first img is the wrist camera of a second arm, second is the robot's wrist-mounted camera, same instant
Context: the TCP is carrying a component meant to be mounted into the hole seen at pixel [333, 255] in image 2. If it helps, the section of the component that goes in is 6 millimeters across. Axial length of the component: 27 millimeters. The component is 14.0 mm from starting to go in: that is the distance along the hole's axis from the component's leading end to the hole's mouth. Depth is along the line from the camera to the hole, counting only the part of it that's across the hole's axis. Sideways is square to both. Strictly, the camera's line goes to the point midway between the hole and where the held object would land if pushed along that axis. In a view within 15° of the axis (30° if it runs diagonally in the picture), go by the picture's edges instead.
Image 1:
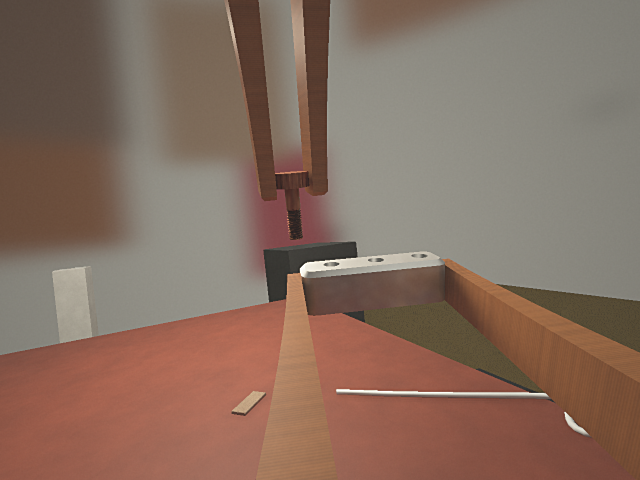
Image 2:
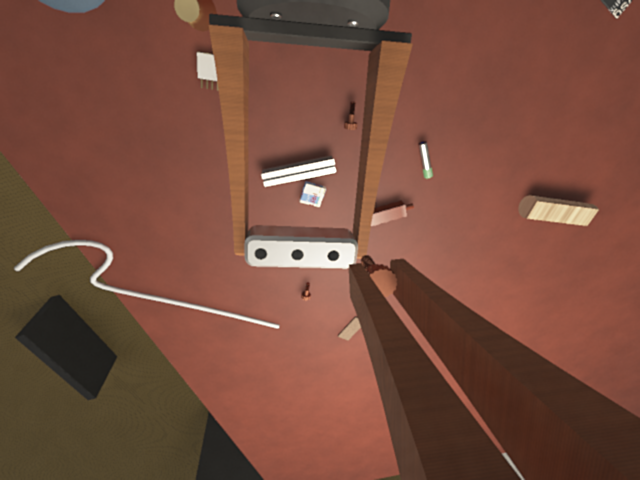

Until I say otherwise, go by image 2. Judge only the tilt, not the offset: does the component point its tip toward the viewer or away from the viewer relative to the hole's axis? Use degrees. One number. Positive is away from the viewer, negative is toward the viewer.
3
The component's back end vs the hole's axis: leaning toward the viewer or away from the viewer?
Toward
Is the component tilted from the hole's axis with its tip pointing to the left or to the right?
Left
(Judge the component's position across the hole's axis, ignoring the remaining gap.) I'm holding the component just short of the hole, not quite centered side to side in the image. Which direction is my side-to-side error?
Rightward.
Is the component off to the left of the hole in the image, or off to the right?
It's off to the right.
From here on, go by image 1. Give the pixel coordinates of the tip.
[296, 238]
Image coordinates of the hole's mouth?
[331, 264]
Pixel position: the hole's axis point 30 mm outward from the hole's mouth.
[327, 196]
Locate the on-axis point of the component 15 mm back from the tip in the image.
[292, 202]
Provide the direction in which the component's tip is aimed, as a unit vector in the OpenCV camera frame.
[0.08, 0.97, 0.23]
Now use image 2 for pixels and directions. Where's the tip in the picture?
[366, 259]
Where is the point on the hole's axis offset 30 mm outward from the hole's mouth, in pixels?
[342, 283]
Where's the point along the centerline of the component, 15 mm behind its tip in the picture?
[374, 272]
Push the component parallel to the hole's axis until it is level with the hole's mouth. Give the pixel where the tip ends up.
[360, 248]
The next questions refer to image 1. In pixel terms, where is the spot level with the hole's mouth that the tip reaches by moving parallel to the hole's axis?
[298, 270]
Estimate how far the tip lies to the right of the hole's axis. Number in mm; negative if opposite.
-14.2
